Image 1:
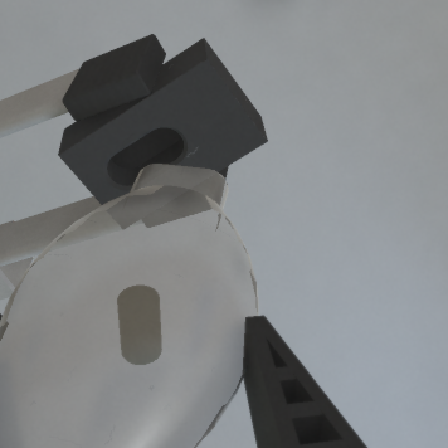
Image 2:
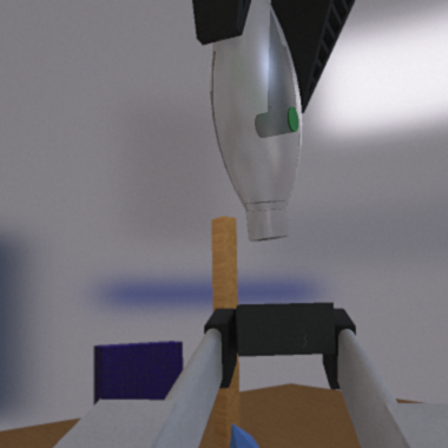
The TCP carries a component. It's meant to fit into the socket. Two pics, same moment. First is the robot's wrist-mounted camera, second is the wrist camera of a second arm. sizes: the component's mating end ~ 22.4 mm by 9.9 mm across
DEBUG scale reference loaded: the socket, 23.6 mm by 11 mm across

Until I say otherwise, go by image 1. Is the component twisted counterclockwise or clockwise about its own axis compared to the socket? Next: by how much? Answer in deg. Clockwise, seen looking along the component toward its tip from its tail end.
Clockwise, 33.7°
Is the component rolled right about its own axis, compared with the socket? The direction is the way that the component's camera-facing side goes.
Yes
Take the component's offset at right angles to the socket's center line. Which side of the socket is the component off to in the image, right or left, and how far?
Right, 9.8 mm
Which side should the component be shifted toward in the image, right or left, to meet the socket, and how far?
Left, 9.8 mm
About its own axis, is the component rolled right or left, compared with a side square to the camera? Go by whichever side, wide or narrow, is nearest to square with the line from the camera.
Left
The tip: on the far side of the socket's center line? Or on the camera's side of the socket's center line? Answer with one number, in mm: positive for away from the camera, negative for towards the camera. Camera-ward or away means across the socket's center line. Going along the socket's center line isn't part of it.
-8.1
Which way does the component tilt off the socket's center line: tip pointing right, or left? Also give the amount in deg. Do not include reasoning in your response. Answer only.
Right, 14.1°
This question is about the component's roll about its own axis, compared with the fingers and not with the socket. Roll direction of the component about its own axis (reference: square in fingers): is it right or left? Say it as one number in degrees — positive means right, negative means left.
-0.5
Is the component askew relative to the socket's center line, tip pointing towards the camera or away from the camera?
Towards
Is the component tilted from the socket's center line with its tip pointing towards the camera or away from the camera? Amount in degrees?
Towards, 4.3°
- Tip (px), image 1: (183, 182)
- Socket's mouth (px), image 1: (145, 158)
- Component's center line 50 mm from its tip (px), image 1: (125, 331)
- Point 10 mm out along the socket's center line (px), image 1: (144, 177)
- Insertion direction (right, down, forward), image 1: [-0.03, -0.41, 0.91]
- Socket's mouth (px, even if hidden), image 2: (278, 305)
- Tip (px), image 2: (269, 238)
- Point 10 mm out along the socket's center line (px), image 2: (277, 277)
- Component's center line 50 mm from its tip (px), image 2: (258, 100)
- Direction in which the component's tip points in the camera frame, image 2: [0.09, 0.98, 0.19]
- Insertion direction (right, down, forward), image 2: [0.03, 1.00, -0.06]
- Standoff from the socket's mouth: 26.5 mm
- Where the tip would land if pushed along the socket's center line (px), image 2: (271, 307)
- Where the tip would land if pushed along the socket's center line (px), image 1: (180, 132)
